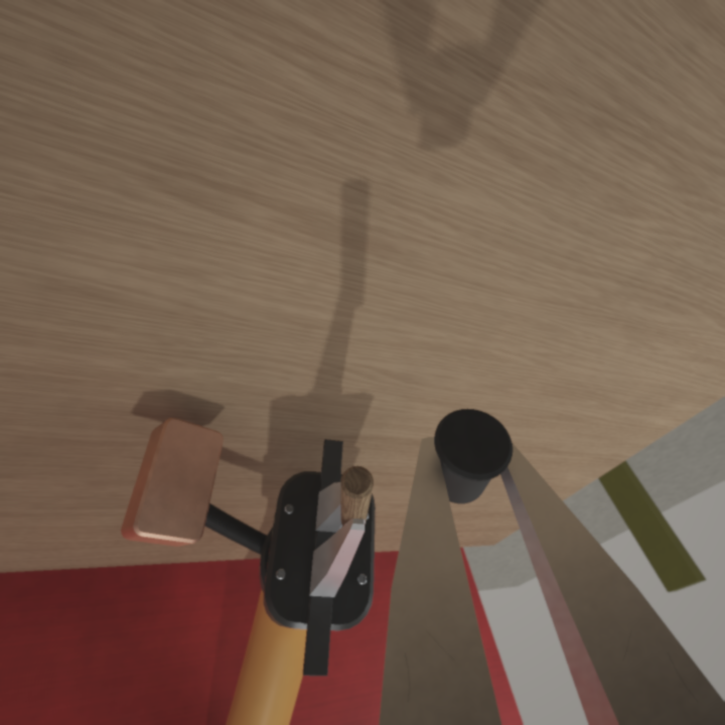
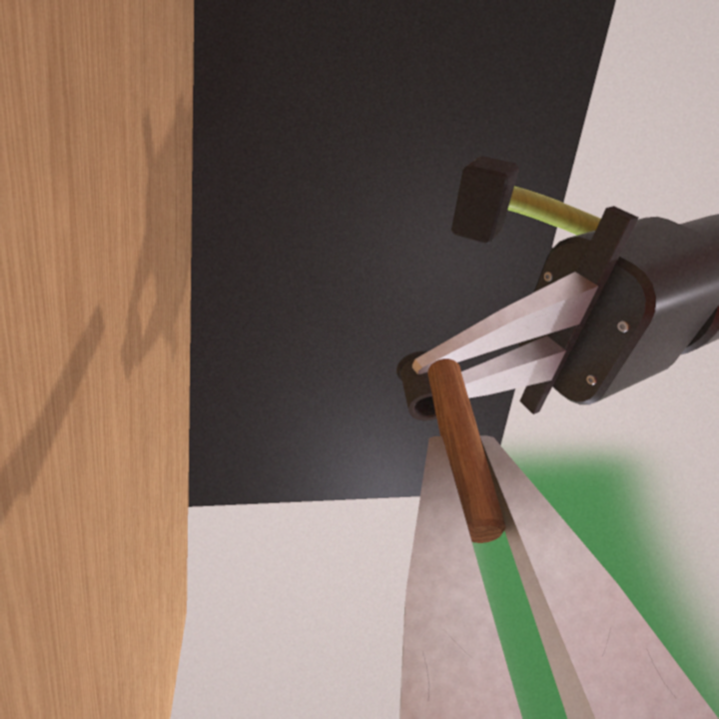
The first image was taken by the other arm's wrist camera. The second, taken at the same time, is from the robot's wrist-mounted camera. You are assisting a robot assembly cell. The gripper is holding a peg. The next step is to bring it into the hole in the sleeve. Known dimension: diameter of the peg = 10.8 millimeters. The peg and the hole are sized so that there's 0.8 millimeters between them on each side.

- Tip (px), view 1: x=357, y=481
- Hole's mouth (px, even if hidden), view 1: x=457, y=475
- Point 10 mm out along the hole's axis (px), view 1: x=451, y=487
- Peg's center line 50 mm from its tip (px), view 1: x=353, y=515
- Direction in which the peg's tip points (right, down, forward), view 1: [0.04, -0.53, -0.84]
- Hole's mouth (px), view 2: x=429, y=407
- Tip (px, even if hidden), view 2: x=443, y=368
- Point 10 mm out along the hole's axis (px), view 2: x=434, y=427
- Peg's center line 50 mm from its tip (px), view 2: x=475, y=502
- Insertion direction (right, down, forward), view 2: [-0.08, -0.68, 0.72]
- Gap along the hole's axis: 8.4 mm
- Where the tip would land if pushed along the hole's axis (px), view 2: x=437, y=351
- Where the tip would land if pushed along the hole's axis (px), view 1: x=357, y=470

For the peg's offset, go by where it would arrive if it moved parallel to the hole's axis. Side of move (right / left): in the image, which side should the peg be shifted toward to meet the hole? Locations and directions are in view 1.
Right

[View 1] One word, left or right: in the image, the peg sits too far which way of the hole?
left

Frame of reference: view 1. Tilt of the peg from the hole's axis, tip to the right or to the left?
Right

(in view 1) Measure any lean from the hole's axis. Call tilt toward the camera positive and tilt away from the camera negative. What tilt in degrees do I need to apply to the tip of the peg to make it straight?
-4°

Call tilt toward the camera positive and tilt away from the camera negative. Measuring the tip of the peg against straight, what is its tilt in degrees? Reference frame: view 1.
+4°

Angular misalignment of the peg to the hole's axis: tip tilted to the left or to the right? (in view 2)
Right

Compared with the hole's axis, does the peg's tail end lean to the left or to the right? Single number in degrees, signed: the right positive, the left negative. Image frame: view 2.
-3
